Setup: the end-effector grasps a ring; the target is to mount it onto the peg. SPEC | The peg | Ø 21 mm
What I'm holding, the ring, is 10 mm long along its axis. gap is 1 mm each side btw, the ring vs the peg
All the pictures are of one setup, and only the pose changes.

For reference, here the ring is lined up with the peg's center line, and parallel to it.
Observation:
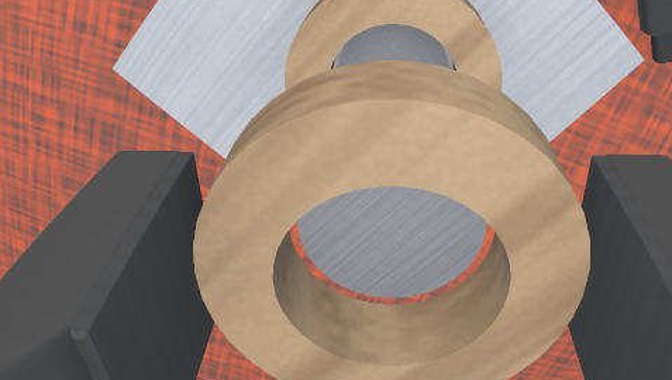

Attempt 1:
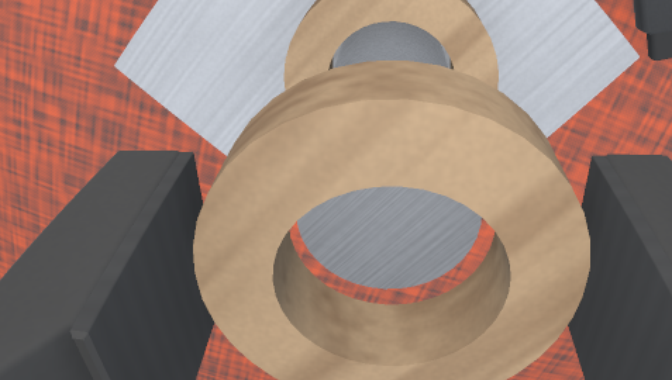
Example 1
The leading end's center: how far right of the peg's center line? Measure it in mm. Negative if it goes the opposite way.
0.4
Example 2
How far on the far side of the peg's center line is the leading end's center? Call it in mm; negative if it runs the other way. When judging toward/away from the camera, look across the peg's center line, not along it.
0.1
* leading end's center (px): (392, 228)

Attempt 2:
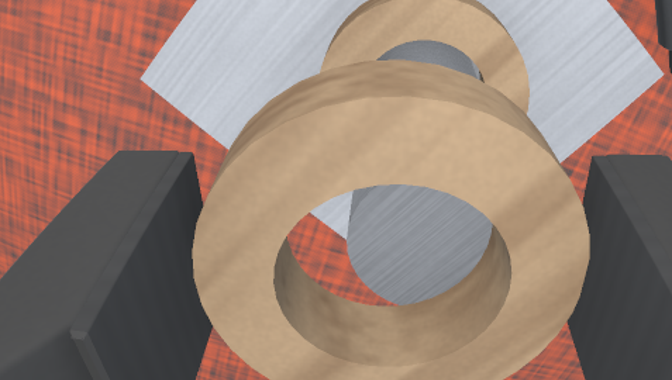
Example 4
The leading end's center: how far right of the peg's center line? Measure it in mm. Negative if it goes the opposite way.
-5.4
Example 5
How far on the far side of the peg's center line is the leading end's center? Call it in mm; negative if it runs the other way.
-3.3
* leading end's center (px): (389, 229)

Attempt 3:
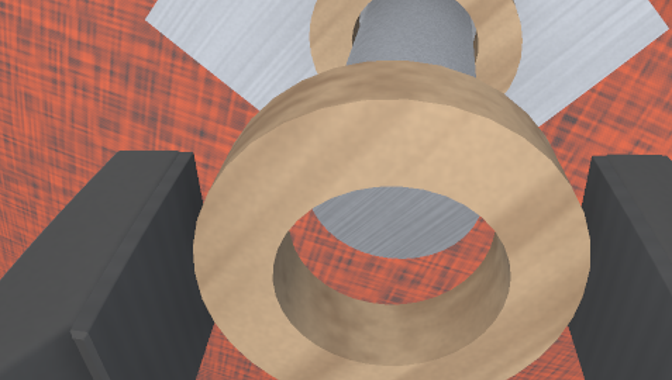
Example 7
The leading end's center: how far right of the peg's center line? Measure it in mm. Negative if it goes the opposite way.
0.2
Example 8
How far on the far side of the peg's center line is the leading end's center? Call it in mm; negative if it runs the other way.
0.0
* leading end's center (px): (392, 228)

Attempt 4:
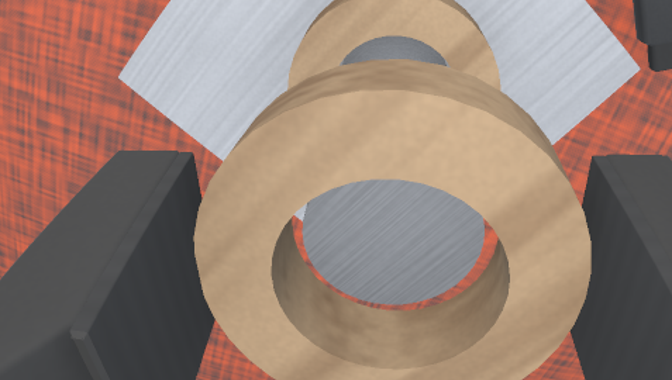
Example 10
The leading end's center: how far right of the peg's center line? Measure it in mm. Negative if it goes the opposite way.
0.1
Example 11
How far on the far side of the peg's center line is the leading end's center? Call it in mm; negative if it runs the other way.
-2.2
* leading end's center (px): (394, 231)

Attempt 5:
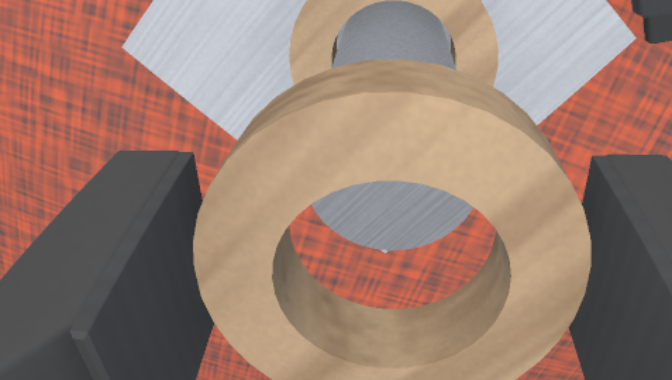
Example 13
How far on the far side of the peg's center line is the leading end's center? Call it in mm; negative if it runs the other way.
3.0
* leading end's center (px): (392, 230)

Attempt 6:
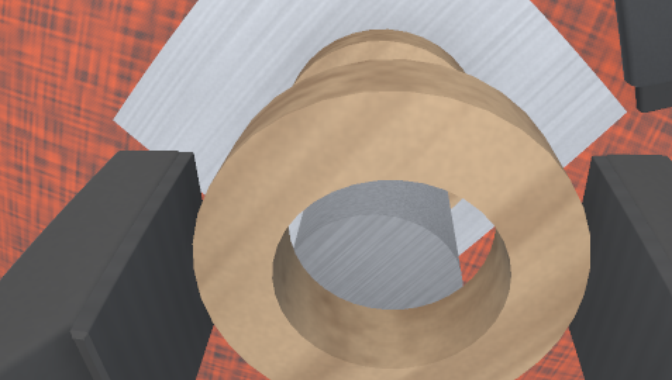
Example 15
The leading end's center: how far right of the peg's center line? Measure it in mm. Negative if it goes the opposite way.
1.8
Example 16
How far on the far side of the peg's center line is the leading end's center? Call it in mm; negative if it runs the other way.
-8.6
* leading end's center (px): (392, 230)

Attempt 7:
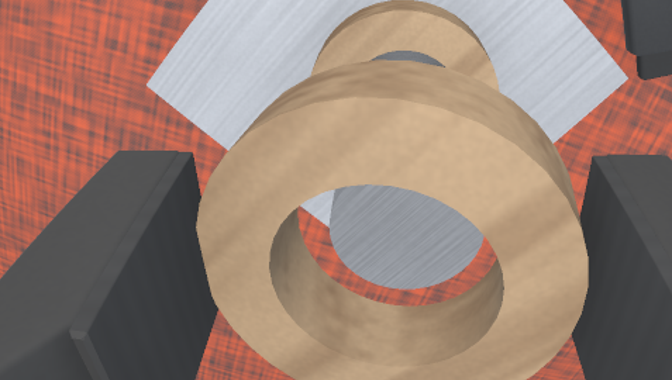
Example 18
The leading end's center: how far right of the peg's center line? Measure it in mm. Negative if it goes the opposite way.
-1.1
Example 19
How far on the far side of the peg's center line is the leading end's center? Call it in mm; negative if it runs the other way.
-8.1
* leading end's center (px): (398, 229)
